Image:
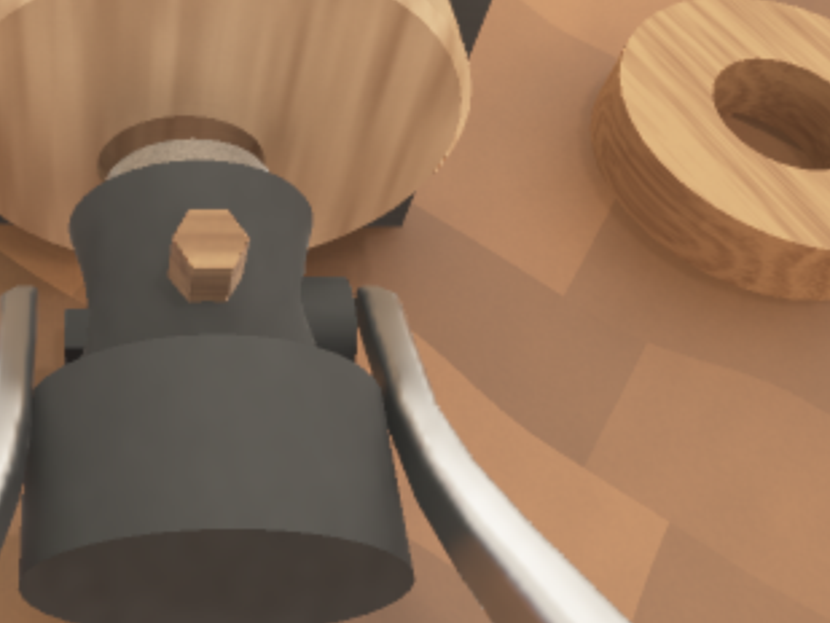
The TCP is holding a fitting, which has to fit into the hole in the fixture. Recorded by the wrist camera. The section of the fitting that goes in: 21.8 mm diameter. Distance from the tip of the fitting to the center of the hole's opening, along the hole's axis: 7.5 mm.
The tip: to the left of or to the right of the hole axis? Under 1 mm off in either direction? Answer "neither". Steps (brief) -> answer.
Tip at (187, 186), hole at (180, 166)
Gap along the axis ≈ 7.5 mm
Pushed straight in, it lands at (184, 138)
Its miss has a component of 5.4 px to the right
Scale that way ≈ 7.51 px/mm
Offset = 5.4 / 7.51 = 0.7 mm
So: neither

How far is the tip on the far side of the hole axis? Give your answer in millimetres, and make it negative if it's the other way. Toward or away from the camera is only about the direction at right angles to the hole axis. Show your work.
Tip at (187, 186), hole at (180, 166)
Gap along the axis ≈ 7.5 mm
Pushed straight in, it lands at (184, 138)
Its miss has a component of 27.7 px nearer to the camera
Scale that way ≈ 4.36 px/mm
Offset = 27.7 / 4.36 = 6.4 mm
So: -6.4

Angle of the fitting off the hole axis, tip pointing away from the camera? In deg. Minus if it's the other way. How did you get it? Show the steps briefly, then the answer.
If it were straight, the fitting would be seen about 56° from end-on
It's seen about 57° from end-on
Its back end leans 57 - 56 = 1° further from the camera, so its tip points nearer to the camera
So: -1

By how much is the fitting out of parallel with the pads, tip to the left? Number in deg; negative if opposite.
0
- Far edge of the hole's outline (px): (183, 211)
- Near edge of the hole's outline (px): (177, 115)
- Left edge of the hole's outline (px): (97, 170)
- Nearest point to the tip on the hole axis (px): (183, 213)
